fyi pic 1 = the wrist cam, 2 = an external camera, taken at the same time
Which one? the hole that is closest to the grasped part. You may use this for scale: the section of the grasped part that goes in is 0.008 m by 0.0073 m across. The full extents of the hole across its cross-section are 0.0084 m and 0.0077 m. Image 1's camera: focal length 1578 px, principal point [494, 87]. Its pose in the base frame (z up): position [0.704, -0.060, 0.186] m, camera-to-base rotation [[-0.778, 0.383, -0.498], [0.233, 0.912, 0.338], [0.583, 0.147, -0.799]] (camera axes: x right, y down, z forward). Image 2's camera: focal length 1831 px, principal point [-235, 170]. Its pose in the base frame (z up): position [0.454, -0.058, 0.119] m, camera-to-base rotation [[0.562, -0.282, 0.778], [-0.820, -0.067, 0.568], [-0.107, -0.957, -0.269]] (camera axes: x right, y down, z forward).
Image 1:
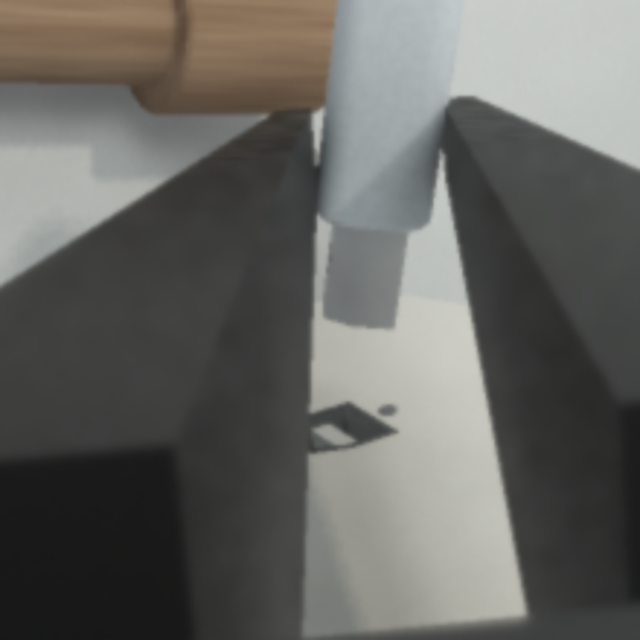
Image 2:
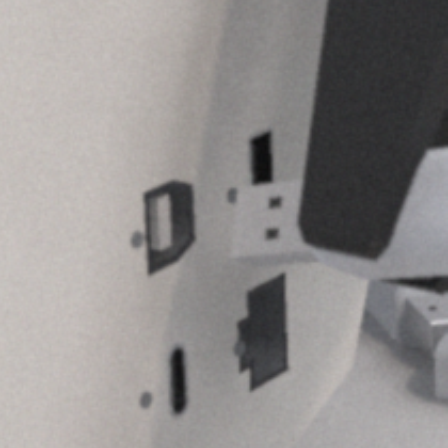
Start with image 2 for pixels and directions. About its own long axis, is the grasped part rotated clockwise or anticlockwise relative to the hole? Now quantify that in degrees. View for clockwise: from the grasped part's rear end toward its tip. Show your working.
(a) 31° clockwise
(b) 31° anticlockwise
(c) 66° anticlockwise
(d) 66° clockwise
Across its tip, its midline runs from [250, 265] to [257, 196]
Matched to the hole, that would run from [263, 264] to [245, 196]
So it's rolled about 31° clockwise
=> a
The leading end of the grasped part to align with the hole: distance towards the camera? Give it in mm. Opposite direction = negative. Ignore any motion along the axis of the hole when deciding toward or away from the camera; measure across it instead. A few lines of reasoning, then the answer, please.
Image 2: tip at [254, 230], hole at [170, 223]
Image 1: tip at [358, 308], hole at [334, 429]
Let g be the gap along the axis, d the offset away from image 2's camera, and s the offset downward in image 2
s ≈ -0.9 mm
In image 2 it looks 9.2 mm out along the axis: 0.82 g + 0.57 d = 9.2
In image 1 it looks 3.3 mm across the axis (right is positive): -0.99 d - 0.11 s = 3.3
Solving: g = 13.5 mm, d = -3.2 mm
=> -3.2
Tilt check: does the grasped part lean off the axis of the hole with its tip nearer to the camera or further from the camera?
further
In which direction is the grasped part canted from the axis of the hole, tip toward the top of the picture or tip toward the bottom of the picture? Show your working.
Tip at [254, 230]
20 mm back along its center line: [407, 216]
If it were straight, that would be at [419, 260]
The difference has a component of 41.3 px toward the top of the picture
At about 9.66 px/mm, that's 41.3 / 9.66 = 4.3 mm
Its rear end leans asin(4.3 / 20) = 12° that way, so its tip points toward the bottom of the picture
=> down
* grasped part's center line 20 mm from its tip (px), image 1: [381, 133]
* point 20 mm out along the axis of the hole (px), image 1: [322, 247]
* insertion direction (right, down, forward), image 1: [0.04, 0.98, 0.21]
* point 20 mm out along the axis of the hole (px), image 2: [319, 251]
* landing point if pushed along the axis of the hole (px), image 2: [155, 212]
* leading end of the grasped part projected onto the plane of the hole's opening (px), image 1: [366, 428]
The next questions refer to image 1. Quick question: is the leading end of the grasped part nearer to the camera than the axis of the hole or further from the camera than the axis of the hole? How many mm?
0.5 mm nearer
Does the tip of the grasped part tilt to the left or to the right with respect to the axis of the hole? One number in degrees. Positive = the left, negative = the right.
10
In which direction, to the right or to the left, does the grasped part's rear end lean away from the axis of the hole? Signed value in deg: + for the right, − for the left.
10
